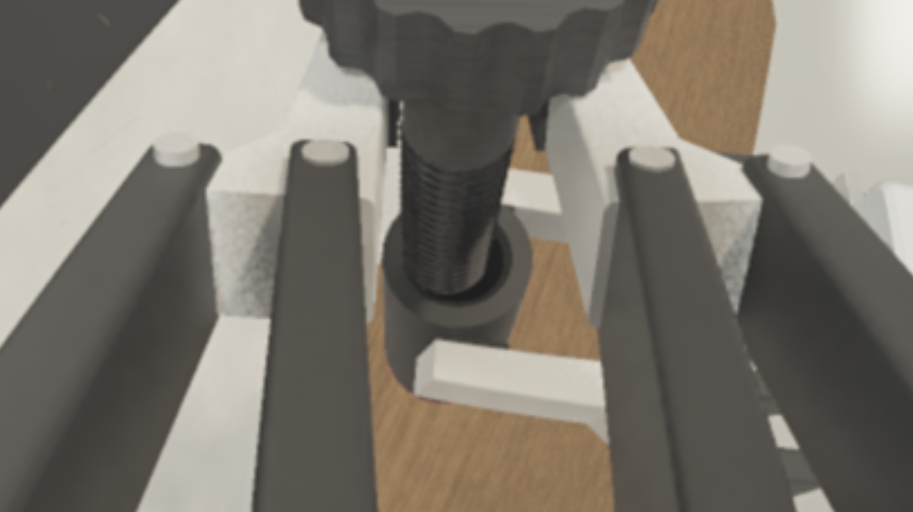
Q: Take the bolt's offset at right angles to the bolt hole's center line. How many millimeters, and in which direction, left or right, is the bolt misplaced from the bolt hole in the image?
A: 3 mm, left
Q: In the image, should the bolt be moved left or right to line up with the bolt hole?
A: Right
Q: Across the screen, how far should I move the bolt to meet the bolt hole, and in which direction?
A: 3 mm to the right
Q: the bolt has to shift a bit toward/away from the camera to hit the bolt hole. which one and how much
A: away, 1 mm
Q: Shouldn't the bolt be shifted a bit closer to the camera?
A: No
